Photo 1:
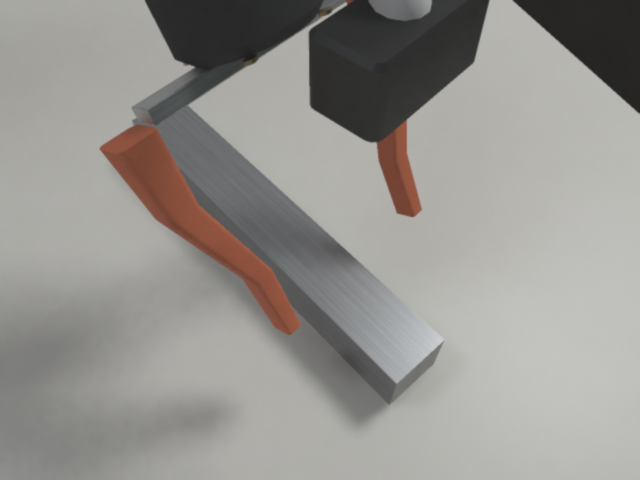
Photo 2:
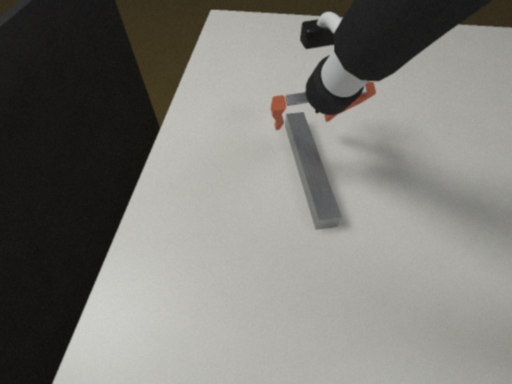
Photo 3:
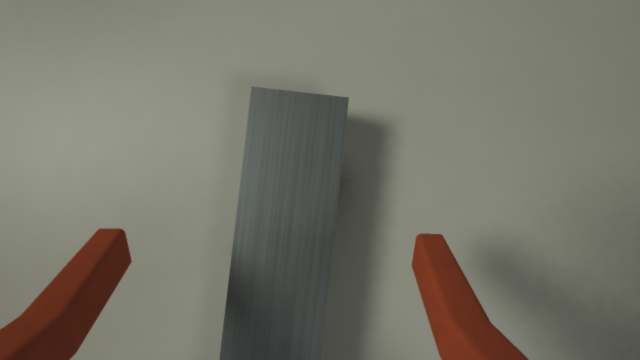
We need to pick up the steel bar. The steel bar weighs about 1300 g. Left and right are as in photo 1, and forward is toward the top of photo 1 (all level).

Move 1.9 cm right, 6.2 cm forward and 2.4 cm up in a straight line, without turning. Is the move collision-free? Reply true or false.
true
